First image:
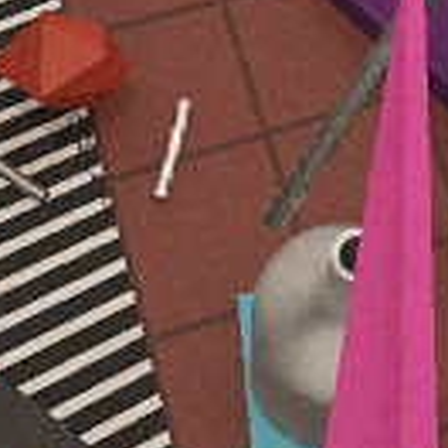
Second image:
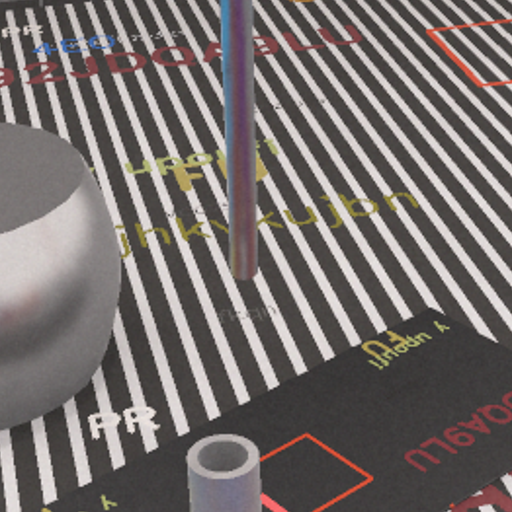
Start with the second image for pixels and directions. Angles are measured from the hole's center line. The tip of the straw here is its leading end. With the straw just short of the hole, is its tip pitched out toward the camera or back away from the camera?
Back away from the camera
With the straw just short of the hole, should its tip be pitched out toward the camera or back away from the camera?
Out toward the camera
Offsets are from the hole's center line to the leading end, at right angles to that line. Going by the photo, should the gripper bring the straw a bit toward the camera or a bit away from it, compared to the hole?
A bit toward the camera, 19 mm.
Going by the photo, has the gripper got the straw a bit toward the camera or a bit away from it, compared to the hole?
A bit away from the camera, 19 mm.
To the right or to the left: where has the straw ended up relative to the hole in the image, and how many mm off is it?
To the right, 5 mm
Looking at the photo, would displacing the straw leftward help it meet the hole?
Yes
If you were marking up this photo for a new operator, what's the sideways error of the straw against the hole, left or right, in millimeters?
Right, 5 mm
